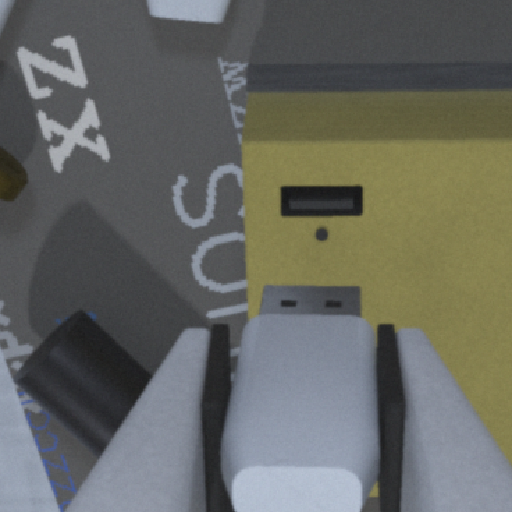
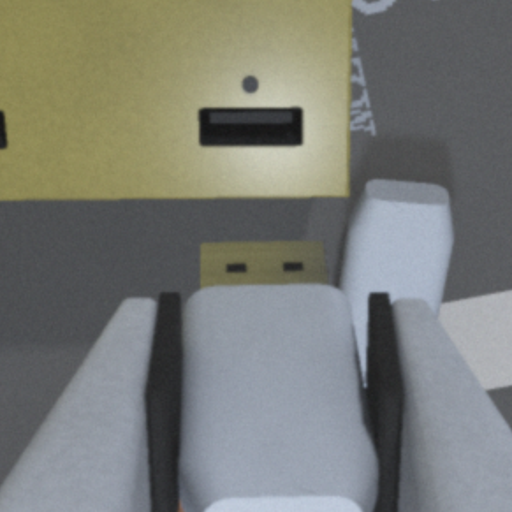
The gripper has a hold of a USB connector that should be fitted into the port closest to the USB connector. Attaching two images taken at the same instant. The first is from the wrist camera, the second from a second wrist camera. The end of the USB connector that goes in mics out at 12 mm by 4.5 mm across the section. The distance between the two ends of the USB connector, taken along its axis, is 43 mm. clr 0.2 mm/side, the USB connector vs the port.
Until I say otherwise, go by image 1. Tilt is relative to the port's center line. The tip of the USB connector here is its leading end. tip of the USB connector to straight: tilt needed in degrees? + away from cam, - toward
-2°
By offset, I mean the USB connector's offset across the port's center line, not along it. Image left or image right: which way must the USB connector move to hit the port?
Image right
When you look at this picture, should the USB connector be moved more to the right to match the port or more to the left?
right
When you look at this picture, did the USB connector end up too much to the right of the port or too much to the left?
left
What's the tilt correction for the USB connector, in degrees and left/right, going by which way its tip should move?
2° left
